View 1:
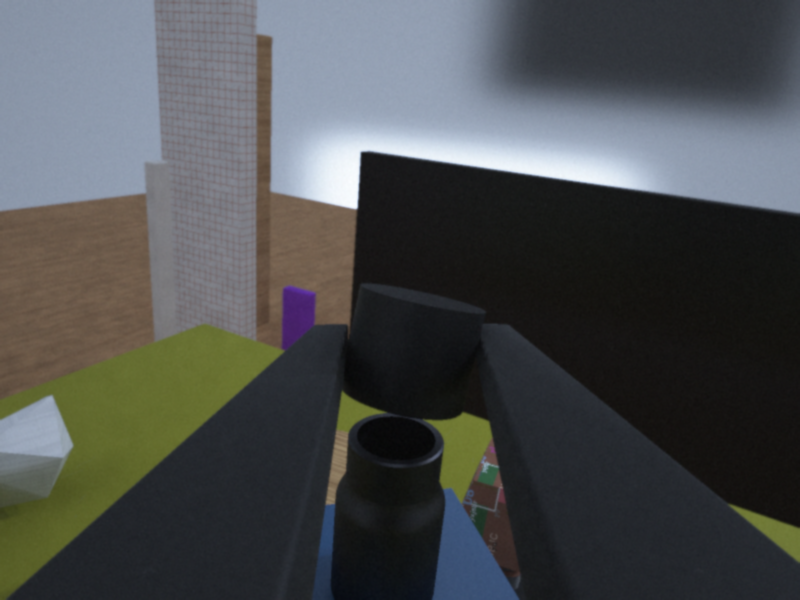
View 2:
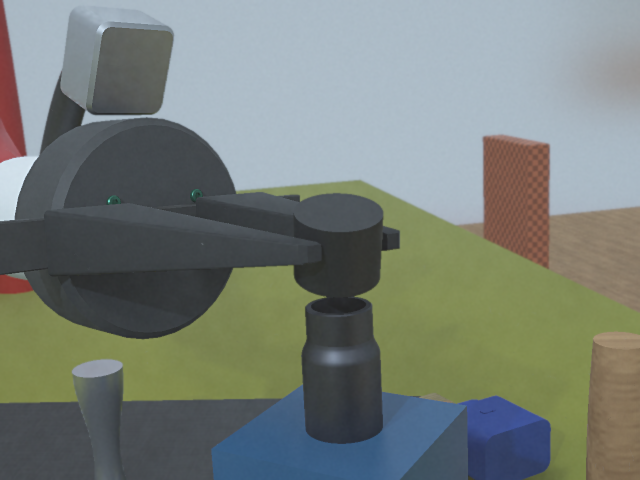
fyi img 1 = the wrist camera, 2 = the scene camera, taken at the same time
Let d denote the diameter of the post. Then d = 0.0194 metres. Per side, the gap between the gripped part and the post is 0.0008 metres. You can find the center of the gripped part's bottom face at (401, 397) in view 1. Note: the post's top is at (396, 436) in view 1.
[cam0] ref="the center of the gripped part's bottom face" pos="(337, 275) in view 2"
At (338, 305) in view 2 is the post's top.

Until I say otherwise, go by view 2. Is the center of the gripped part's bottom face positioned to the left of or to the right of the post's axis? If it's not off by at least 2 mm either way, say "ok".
ok
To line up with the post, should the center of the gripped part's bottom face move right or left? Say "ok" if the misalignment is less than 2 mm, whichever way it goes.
ok
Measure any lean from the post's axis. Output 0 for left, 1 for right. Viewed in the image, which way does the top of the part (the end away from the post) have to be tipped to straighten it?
0
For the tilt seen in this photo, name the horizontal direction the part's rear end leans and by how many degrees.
Right, 4°
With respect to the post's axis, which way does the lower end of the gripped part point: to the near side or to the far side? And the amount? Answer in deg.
15° to the far side
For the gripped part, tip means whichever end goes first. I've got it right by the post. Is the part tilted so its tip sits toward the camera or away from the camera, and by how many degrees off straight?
Tip away from the camera, 15°
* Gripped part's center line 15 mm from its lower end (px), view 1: (417, 323)
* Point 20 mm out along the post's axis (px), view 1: (404, 345)
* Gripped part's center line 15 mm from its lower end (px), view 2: (338, 228)
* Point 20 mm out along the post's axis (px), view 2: (335, 236)
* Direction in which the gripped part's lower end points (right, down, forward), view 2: [-0.01, 0.89, 0.46]
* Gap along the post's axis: 9 mm
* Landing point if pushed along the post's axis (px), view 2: (338, 305)
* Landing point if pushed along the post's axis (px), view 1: (397, 436)
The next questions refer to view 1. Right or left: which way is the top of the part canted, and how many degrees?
Right, 7 degrees
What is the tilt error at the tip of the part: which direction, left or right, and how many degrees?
Left, 7°
